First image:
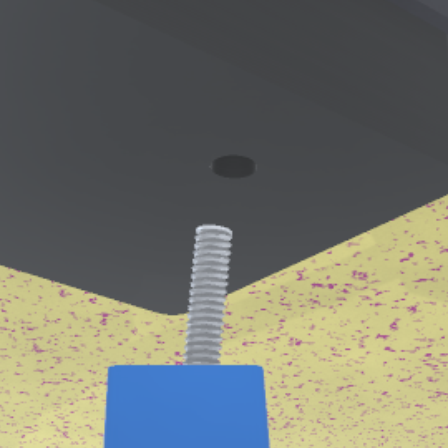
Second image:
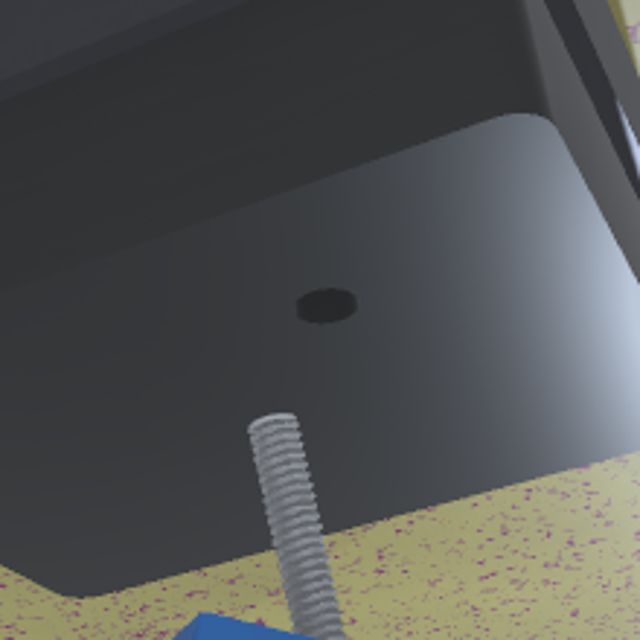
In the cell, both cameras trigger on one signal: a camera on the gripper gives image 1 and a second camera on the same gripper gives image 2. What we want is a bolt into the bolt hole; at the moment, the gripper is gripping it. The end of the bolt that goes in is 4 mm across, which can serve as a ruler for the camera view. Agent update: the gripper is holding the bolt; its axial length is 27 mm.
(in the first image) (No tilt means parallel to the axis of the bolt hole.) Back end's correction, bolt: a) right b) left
a
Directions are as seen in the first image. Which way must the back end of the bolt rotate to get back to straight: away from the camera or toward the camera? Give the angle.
Toward the camera, 10.4°
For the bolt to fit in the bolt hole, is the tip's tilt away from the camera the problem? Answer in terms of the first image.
No
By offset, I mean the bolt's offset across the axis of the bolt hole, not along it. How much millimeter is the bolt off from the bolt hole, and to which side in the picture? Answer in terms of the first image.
2.0 mm to the left
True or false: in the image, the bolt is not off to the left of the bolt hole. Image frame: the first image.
False
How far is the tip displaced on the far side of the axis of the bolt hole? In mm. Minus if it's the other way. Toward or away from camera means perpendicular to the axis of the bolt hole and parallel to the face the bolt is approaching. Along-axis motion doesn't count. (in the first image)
-4.8
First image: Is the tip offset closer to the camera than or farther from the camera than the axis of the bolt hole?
Closer
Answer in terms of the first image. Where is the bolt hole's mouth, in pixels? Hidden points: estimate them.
(233, 167)
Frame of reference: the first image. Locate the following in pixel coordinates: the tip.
(214, 229)
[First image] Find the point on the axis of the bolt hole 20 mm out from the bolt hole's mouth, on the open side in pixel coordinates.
(230, 334)
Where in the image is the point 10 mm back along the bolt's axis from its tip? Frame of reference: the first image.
(205, 324)
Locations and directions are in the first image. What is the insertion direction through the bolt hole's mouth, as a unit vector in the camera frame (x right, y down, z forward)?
[0.05, -0.86, 0.50]
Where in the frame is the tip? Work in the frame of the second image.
(272, 422)
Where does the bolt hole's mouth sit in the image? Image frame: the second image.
(326, 306)
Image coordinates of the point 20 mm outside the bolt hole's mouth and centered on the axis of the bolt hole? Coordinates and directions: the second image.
(353, 536)
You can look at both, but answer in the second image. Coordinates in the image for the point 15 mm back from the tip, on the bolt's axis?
(315, 614)
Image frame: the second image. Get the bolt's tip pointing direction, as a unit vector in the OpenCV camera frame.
[-0.22, -0.89, 0.39]
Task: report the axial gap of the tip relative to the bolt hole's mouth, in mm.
10.3 mm
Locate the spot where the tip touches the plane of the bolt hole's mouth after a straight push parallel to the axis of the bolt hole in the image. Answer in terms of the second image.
(262, 308)
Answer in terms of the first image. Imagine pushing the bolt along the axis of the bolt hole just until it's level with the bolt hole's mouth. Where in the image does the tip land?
(216, 145)
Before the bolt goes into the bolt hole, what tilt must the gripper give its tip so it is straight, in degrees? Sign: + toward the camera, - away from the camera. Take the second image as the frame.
-8.6°
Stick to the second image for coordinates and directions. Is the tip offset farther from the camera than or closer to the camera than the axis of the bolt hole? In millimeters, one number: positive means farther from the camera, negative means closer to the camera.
-0.7
